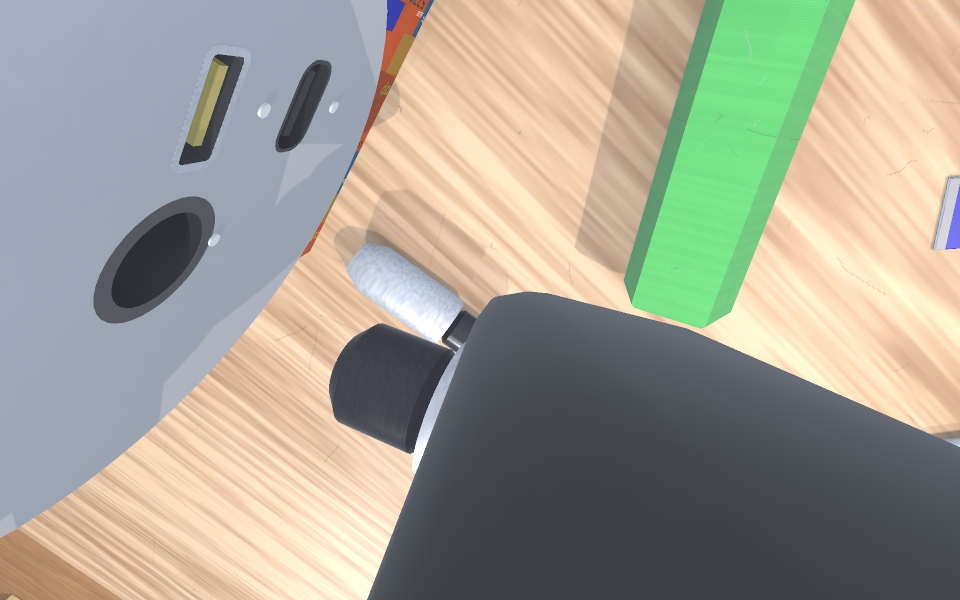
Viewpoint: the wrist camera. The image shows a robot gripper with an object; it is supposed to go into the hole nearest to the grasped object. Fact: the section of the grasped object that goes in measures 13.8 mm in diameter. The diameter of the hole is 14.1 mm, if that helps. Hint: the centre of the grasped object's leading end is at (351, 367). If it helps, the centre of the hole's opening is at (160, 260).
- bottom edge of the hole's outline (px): (121, 307)
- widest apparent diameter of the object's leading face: 75 px
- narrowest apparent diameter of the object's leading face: 30 px
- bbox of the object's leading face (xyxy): [328, 332, 370, 401]
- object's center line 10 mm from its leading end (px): (418, 395)
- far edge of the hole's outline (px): (182, 273)
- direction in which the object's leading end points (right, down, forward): [-0.92, -0.33, 0.22]
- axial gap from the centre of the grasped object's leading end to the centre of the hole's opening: 0.0267 m
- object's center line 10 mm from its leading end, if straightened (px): (415, 407)
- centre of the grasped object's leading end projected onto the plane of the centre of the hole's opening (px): (171, 255)

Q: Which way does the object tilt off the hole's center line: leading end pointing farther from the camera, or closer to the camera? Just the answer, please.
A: farther

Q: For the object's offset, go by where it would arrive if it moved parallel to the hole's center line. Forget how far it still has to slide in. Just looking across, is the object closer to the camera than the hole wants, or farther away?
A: farther away

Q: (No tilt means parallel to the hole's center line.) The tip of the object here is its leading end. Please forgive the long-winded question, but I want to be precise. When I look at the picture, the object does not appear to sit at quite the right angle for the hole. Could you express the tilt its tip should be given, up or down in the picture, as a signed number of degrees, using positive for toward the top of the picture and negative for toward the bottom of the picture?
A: +8°

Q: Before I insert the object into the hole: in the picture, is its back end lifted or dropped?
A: Lifted
